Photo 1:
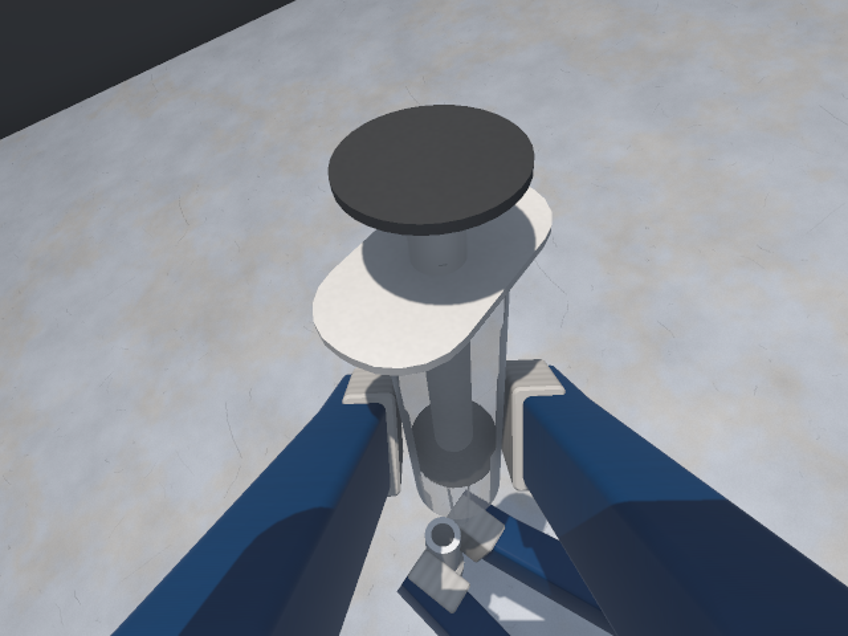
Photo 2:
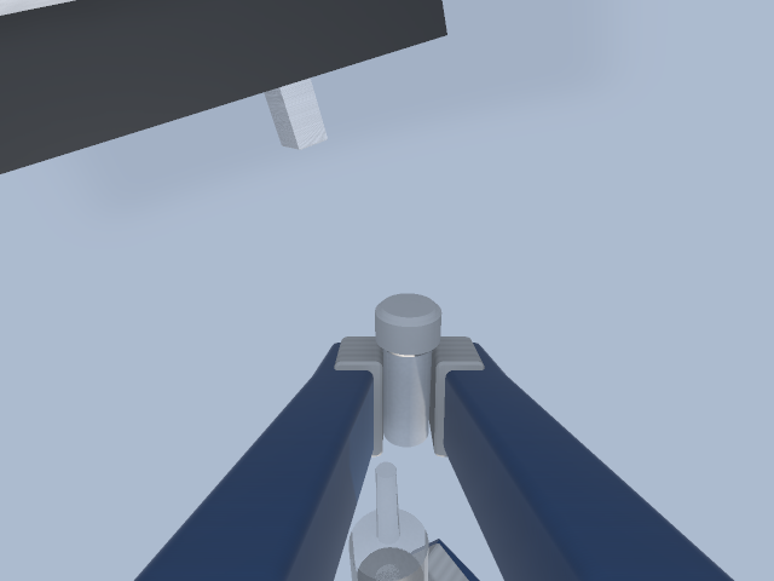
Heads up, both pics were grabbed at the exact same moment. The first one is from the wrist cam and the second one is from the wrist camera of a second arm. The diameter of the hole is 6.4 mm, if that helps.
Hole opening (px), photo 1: [442, 534]
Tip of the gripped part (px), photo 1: [460, 516]
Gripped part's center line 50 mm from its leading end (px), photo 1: [452, 420]
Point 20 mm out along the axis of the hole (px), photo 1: [442, 506]
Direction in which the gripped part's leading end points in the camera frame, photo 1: [0.08, 0.65, 0.76]
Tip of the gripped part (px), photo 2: [385, 469]
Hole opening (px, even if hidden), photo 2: [405, 431]
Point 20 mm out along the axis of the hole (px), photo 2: [404, 498]
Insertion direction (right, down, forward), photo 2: [0.00, -0.91, -0.42]
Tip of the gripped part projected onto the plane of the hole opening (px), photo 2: [385, 440]
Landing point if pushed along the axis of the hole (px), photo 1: [460, 527]
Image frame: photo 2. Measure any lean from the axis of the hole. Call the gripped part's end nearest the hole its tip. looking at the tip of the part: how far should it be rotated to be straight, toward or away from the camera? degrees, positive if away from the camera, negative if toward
+3°
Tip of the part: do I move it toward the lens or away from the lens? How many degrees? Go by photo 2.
Away from the lens, 3°
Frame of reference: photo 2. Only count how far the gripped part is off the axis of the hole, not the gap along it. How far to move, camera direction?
3.0 mm away from the camera.
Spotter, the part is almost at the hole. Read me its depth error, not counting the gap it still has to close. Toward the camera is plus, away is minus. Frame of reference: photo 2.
+3.0 mm
